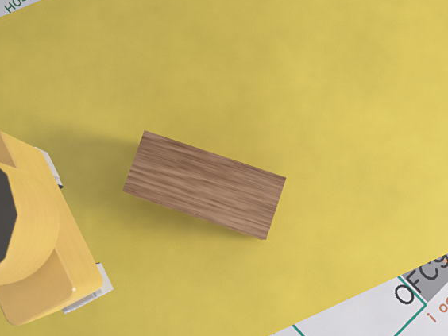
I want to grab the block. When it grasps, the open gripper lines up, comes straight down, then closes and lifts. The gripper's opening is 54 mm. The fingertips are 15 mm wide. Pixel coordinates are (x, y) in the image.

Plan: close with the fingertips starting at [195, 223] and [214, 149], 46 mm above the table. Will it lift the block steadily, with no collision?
Yes
